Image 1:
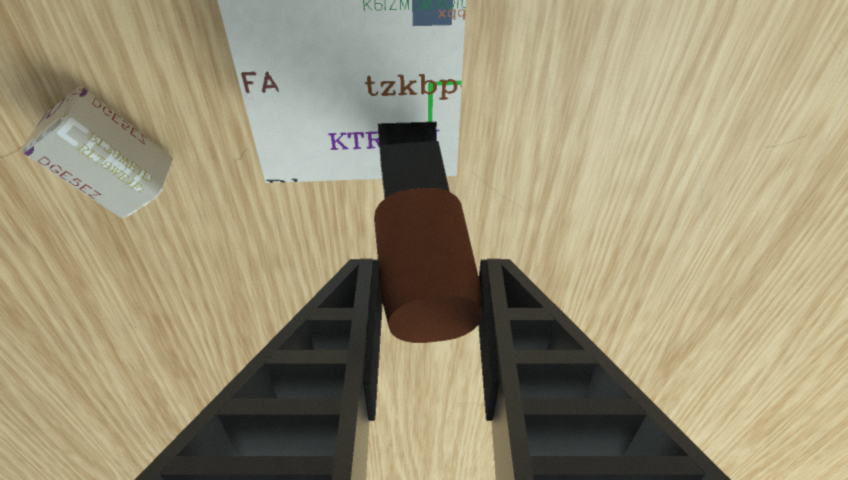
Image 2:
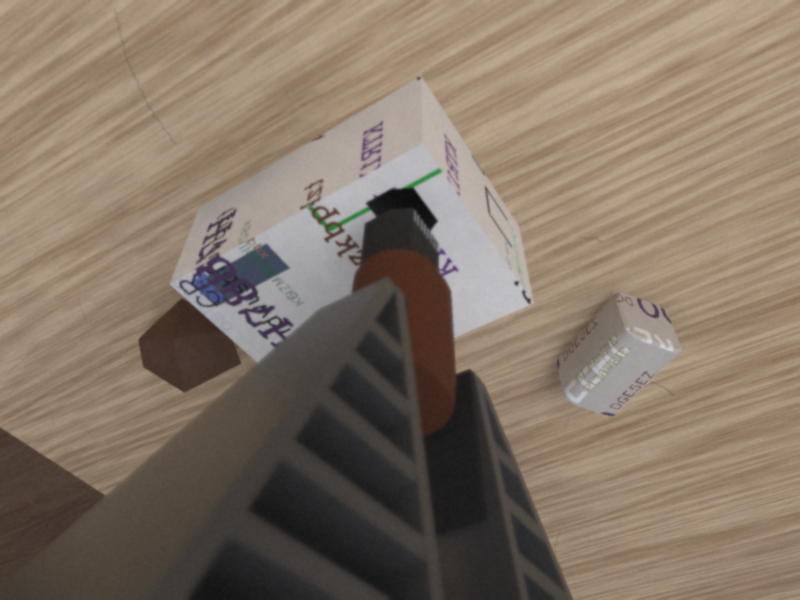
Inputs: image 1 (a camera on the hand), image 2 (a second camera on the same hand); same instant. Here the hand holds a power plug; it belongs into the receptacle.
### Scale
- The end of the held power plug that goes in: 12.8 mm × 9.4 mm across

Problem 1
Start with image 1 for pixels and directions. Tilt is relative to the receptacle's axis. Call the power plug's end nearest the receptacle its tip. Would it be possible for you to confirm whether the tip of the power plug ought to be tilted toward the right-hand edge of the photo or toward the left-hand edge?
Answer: It ought to be tilted toward the right-hand edge.
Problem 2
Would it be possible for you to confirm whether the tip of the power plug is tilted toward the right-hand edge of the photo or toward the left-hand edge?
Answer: It is tilted toward the left-hand edge.
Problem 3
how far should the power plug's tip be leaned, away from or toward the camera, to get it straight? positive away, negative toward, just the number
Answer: +2°
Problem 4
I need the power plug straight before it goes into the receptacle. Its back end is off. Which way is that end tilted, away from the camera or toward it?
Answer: Away from the camera.
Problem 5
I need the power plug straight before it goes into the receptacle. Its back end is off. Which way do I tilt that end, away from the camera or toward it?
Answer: Toward the camera.
